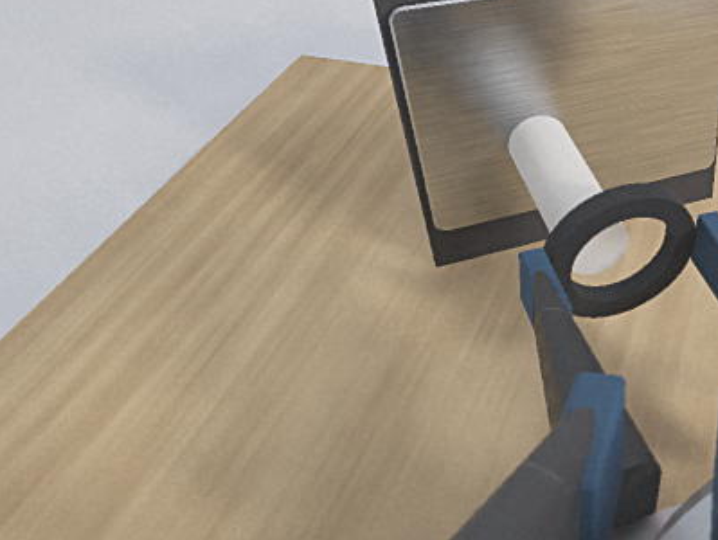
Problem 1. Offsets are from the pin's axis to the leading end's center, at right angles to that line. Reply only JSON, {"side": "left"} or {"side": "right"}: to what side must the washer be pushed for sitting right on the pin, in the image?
{"side": "left"}
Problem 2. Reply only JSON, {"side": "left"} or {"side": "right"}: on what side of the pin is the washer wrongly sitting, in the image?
{"side": "right"}
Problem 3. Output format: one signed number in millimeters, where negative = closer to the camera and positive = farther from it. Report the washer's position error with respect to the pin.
-1.7
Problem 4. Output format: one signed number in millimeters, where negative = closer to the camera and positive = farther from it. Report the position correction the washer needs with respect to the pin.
1.7
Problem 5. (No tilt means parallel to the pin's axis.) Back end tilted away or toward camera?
away
